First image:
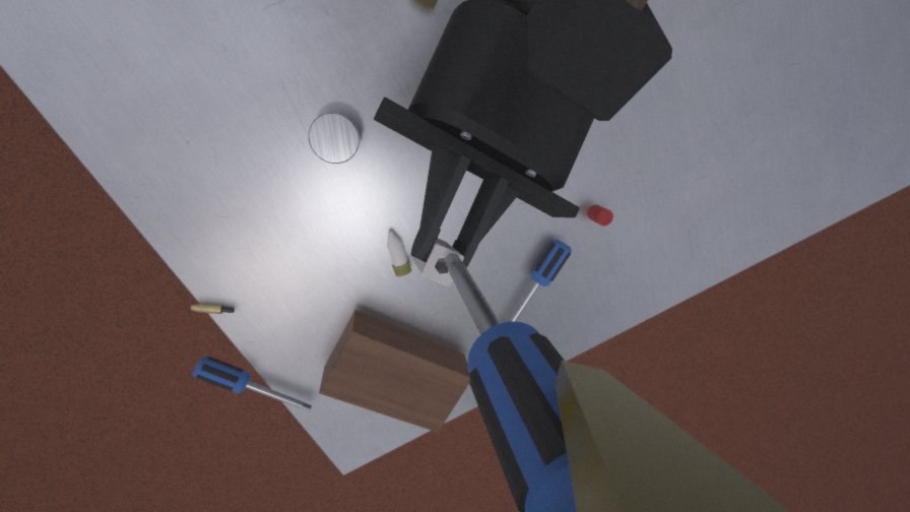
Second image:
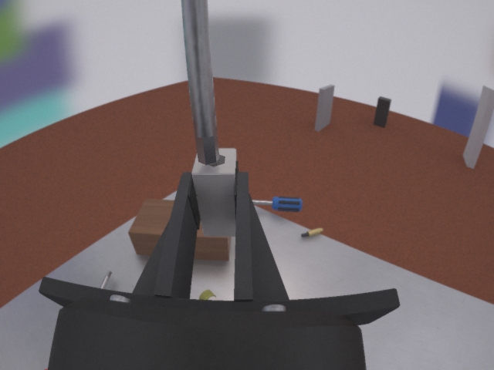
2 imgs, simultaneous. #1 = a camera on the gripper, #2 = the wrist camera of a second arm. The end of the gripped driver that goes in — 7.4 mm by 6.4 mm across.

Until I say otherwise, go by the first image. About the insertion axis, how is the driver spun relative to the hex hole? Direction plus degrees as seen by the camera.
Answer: CW 10°

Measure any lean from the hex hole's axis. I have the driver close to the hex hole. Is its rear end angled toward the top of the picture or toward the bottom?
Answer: Bottom

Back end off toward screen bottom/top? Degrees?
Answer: Toward screen bottom, 8°

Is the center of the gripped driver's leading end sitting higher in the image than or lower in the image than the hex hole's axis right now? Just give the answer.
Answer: Higher

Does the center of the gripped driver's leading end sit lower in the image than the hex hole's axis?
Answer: No

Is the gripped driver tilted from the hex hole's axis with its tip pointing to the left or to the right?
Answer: Right

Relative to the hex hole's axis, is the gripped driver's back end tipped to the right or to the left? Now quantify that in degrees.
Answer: Left, 2°

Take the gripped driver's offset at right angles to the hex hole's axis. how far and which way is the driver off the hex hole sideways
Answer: 3.2 mm right

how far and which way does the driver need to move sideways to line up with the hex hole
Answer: 3.2 mm left
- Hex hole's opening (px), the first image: (443, 265)
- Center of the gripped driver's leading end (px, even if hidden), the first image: (451, 259)
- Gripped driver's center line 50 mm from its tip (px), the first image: (482, 314)
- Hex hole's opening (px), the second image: (214, 159)
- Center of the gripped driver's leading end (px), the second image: (209, 160)
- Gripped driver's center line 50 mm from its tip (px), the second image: (194, 5)
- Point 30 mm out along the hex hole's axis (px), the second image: (208, 78)
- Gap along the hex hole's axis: 0.0028 m
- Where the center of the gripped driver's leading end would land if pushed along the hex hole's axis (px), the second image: (209, 167)
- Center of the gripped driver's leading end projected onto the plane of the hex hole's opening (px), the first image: (450, 258)
